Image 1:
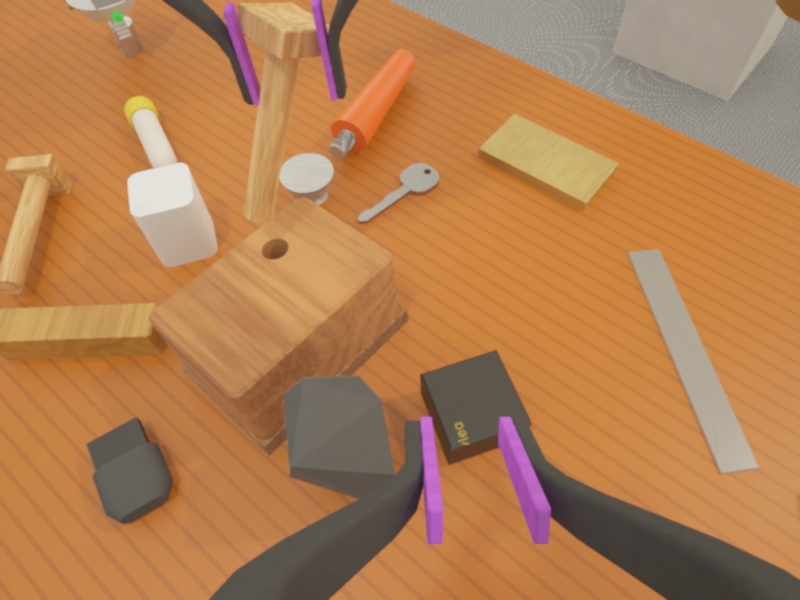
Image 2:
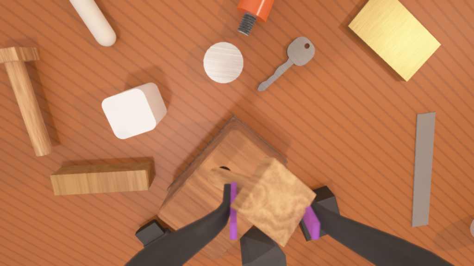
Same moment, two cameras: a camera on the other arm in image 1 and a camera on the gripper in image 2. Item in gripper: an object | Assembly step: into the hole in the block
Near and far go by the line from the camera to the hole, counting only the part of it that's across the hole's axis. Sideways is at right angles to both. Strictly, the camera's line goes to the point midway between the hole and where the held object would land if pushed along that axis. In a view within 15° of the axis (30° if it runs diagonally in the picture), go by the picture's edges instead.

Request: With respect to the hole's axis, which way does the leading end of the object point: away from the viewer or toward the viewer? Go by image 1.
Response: Toward

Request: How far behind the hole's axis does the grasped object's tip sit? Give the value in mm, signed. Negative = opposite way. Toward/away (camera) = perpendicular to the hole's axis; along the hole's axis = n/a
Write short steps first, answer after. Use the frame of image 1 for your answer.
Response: Image 1: leading end at [258, 214], hole at [275, 248]
Image 2: leading end at [216, 176], hole at [223, 174]
Let g be the gap along the axis, d the offset away from image 1's camera, and s the offset to the right in image 1
s ≈ -1.2 mm
In image 1 it looks 14.8 mm out along the axis: 0.69 g + 0.73 d = 14.8
In image 2 it looks 1.7 mm out along the axis: 0.38 g - 0.8 d - 0.47 s = 1.7
Solving: g = 15.3 mm, d = 5.8 mm
Final answer: 5.8

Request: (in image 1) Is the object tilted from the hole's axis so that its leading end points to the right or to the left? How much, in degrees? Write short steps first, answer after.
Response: Leading end at [258, 214]
50 mm back along its center line: [276, 95]
If it were straight, that would be at [215, 109]
The difference has a component of 62.8 px to the right
At about 2.98 px/mm, that's 62.8 / 2.98 = 21.1 mm
Its tail end leans asin(21.1 / 50) = 25° that way, so its leading end points to the left
Final answer: Left, 25°

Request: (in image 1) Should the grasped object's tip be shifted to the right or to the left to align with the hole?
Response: Right
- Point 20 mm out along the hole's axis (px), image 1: [261, 215]
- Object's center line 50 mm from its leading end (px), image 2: [249, 190]
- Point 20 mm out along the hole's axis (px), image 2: [221, 186]
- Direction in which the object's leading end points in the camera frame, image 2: [-0.35, 0.04, 0.94]
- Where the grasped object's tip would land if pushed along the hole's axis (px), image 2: [218, 167]
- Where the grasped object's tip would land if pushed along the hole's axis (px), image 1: [268, 240]

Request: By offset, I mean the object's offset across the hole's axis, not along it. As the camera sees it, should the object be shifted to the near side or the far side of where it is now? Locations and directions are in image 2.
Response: the far side
